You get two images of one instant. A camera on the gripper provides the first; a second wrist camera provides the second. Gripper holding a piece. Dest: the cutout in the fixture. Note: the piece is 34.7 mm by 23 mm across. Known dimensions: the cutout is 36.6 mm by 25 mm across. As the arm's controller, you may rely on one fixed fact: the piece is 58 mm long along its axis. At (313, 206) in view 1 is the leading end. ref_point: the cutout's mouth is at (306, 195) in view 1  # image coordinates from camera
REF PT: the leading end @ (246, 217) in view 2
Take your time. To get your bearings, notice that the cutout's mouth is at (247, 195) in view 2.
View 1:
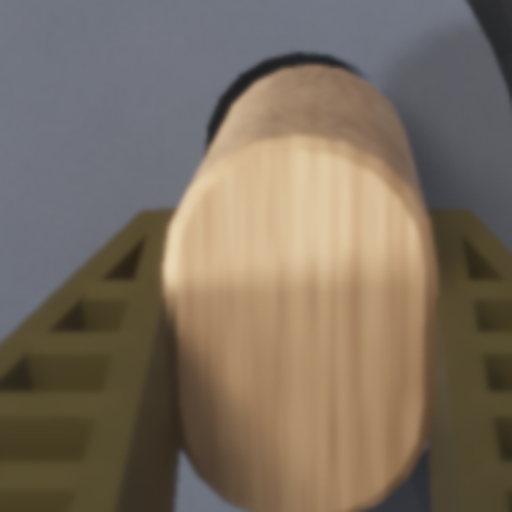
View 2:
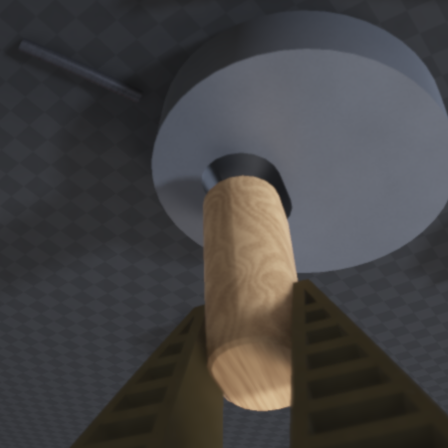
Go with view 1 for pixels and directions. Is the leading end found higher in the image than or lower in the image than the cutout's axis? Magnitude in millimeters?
0.0 mm

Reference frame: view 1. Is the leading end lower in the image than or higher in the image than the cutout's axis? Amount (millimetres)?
0.0 mm

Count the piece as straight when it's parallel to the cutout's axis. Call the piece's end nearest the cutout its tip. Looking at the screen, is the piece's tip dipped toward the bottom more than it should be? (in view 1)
No

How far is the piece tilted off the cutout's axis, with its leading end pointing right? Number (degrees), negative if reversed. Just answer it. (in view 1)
7

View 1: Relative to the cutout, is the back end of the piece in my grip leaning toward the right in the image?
No

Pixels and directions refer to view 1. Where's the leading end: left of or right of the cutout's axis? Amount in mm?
0.0 mm
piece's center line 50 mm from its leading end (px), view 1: (303, 314)
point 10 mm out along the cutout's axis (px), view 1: (313, 206)
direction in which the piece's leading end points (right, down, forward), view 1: [-0.02, -0.28, 0.96]
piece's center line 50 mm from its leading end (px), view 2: (260, 351)
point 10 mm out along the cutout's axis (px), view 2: (246, 218)
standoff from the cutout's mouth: 9.6 mm
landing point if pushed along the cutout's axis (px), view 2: (247, 195)
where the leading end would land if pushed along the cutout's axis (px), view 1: (305, 196)
